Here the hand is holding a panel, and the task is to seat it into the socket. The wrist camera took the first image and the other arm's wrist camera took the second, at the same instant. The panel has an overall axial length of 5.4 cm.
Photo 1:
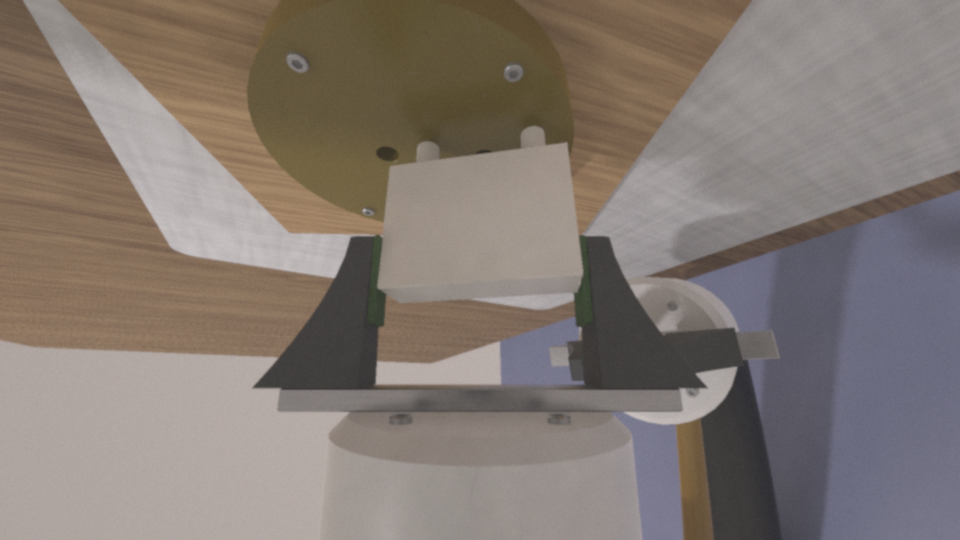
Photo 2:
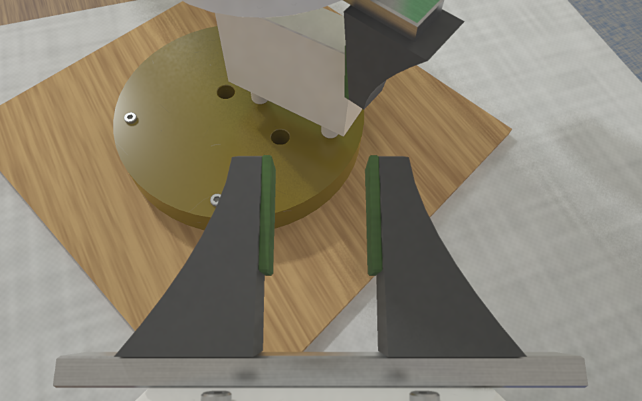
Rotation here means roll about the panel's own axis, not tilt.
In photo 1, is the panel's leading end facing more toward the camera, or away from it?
away
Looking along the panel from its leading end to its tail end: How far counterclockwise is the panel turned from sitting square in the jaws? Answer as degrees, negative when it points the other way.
-11
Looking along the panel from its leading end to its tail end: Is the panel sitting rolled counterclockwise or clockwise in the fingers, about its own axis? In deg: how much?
11 deg clockwise
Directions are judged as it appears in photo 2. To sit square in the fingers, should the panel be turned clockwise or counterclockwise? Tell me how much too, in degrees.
11 deg clockwise
